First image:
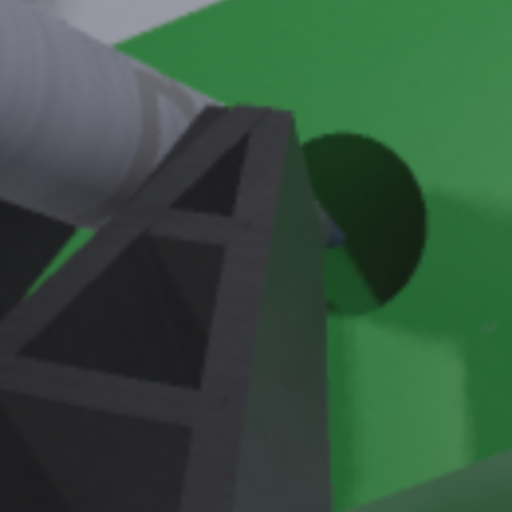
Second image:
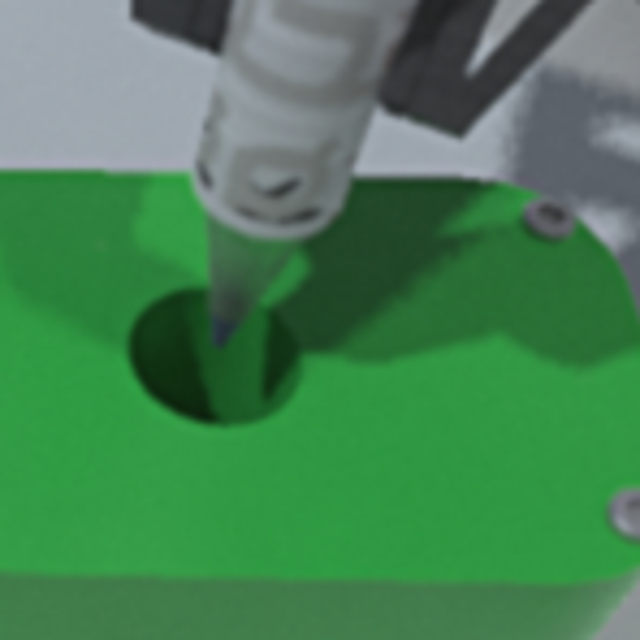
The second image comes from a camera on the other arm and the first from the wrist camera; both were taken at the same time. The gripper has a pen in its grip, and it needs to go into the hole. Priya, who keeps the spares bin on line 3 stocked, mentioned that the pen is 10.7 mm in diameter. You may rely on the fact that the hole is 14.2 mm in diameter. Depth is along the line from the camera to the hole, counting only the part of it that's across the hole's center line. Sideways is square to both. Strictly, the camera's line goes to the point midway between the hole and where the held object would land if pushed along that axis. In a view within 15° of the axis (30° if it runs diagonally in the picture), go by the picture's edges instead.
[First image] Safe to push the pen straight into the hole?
Yes. It's lined up and straight, so push it straight in.
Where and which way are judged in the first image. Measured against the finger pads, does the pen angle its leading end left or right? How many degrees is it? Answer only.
0.0°
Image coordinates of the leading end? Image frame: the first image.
(338, 239)
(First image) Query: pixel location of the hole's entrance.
(340, 224)
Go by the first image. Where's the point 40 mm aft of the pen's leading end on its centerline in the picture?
(62, 123)
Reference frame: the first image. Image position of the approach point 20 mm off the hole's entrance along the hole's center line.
(219, 172)
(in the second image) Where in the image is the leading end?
(219, 343)
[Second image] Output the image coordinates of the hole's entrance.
(214, 354)
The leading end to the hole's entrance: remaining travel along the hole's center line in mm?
0.2 mm
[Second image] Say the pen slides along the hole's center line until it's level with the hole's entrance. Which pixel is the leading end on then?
(218, 344)
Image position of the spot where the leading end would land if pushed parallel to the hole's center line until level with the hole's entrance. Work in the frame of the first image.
(339, 239)
